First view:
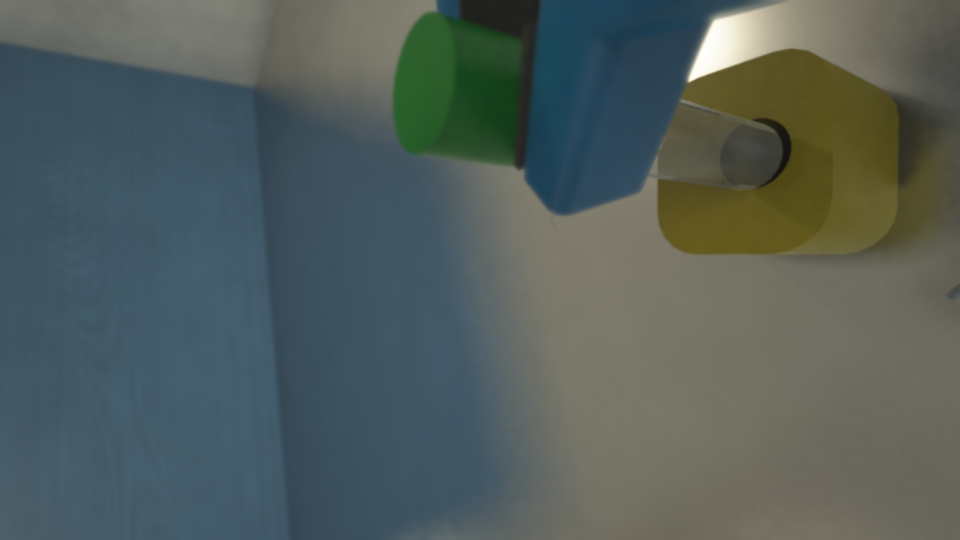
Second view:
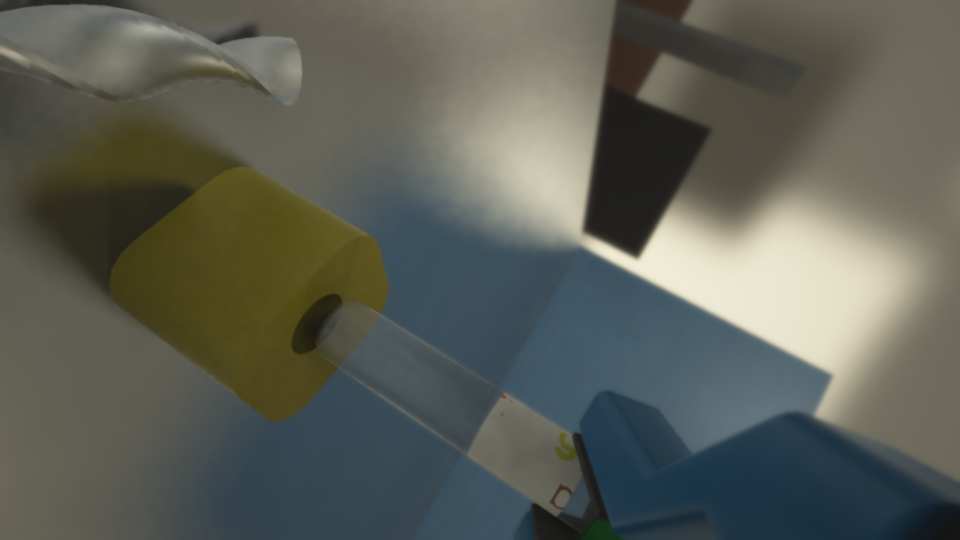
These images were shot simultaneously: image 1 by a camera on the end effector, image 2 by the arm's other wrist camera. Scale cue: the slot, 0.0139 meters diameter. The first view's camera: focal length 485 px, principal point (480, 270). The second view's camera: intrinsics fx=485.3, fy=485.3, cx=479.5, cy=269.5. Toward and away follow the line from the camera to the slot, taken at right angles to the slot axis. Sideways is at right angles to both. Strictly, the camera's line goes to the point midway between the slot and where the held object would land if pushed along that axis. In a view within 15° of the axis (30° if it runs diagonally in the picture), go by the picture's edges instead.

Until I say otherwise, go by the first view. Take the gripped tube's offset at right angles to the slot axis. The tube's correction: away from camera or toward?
Away from the camera.

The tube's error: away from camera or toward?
Toward the camera.

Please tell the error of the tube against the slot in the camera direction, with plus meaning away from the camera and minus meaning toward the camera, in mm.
-2 mm

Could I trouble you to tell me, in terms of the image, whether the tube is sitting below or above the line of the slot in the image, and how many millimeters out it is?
Below, 1 mm

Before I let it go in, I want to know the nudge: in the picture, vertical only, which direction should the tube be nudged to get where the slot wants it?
Up

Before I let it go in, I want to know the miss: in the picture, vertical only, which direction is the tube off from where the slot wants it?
Down
